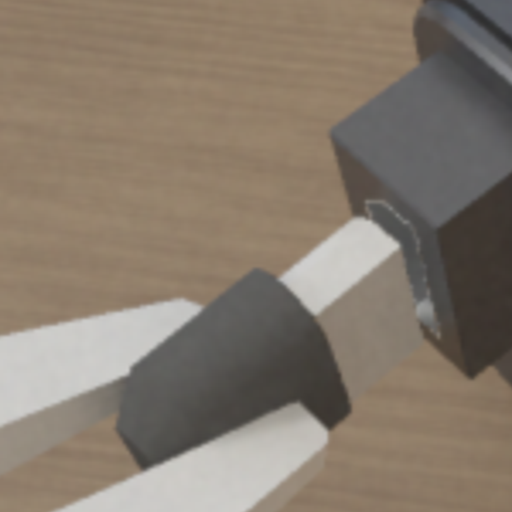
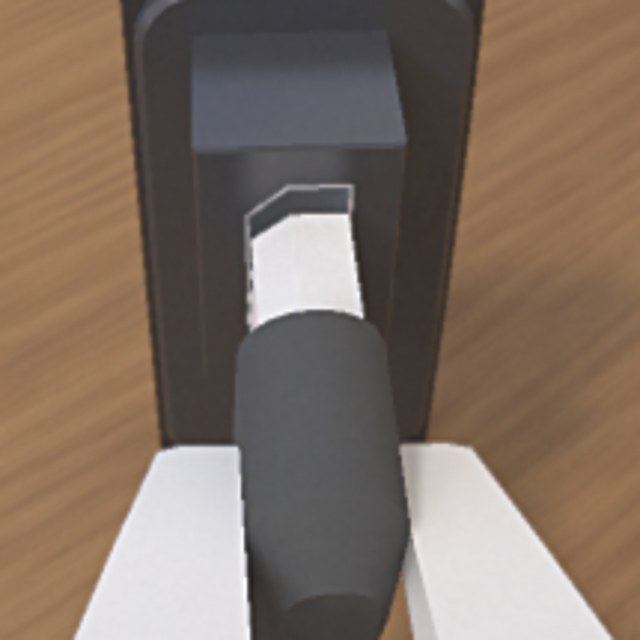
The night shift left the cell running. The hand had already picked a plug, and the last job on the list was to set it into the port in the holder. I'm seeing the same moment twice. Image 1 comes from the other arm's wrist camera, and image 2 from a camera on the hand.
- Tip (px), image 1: (389, 274)
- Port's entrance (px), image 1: (402, 263)
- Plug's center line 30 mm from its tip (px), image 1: (213, 418)
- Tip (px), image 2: (293, 290)
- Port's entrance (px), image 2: (297, 270)
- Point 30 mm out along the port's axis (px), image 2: (314, 512)
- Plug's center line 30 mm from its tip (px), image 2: (318, 539)
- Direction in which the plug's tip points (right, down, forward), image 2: [-0.03, -0.69, 0.72]
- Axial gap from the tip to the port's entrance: 1.9 mm
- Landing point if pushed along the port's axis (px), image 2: (292, 277)
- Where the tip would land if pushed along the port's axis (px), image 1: (401, 265)
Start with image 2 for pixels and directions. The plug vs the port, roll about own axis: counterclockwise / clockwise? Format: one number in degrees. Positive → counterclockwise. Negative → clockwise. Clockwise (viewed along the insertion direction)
-2
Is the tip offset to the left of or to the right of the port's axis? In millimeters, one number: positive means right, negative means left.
-0.5
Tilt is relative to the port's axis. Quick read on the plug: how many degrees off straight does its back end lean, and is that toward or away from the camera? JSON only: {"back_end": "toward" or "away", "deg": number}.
{"back_end": "away", "deg": 2}
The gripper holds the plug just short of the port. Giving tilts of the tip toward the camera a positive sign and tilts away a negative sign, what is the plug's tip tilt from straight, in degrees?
+2°
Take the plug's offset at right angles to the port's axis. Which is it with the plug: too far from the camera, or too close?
Too far from the camera, 0.9 mm.
